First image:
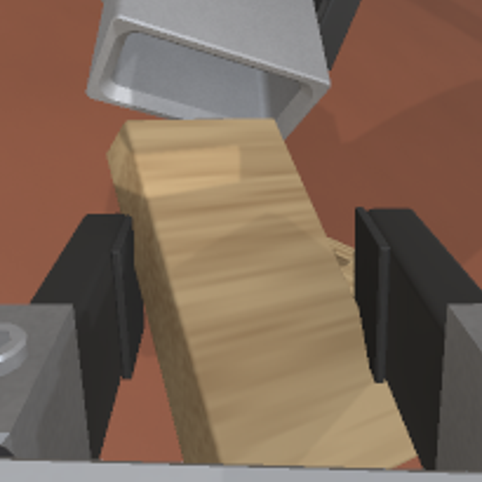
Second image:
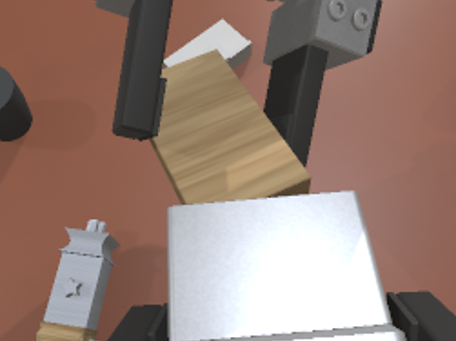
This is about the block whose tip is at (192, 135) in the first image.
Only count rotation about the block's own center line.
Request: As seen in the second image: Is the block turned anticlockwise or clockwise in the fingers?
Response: Anticlockwise

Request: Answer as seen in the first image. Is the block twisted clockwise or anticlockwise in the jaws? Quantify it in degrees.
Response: 30° clockwise

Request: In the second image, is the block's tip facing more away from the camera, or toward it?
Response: Toward

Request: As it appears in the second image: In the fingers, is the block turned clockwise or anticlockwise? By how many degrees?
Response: 30° anticlockwise

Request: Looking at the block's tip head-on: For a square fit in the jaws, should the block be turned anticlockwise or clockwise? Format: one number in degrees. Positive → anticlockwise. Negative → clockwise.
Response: -30
